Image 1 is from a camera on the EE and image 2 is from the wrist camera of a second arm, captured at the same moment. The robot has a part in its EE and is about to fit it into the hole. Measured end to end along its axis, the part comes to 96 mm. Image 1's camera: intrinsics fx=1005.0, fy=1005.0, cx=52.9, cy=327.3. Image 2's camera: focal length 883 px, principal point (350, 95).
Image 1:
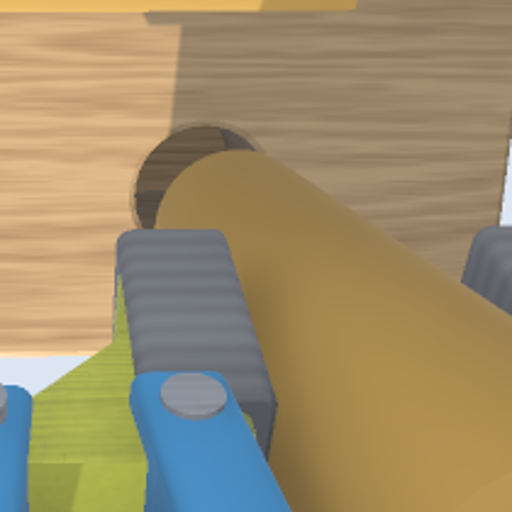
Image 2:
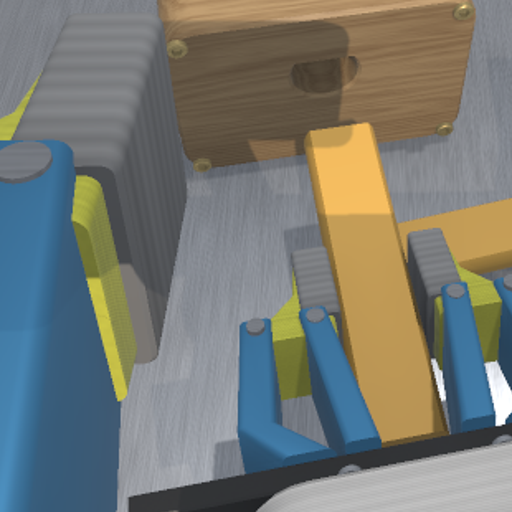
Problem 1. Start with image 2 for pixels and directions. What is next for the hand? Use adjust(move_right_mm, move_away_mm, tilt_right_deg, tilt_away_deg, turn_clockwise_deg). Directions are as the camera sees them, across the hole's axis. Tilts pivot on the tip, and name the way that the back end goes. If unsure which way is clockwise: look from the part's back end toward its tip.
adjust(0.0, -0.1, 0, 0, 0)
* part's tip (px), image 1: (233, 229)
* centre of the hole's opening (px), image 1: (203, 195)
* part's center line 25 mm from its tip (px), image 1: (274, 275)
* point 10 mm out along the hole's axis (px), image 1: (213, 207)
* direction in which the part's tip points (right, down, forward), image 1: [-0.02, -0.32, 0.95]
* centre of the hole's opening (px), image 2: (325, 74)
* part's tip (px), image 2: (339, 138)
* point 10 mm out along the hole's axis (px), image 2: (330, 97)
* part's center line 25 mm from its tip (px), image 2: (353, 205)
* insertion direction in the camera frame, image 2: [-0.19, -0.78, 0.60]
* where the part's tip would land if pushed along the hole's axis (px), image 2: (325, 74)
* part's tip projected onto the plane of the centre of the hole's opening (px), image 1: (203, 194)
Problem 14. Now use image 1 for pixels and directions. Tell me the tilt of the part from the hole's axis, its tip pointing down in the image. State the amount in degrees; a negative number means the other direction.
0
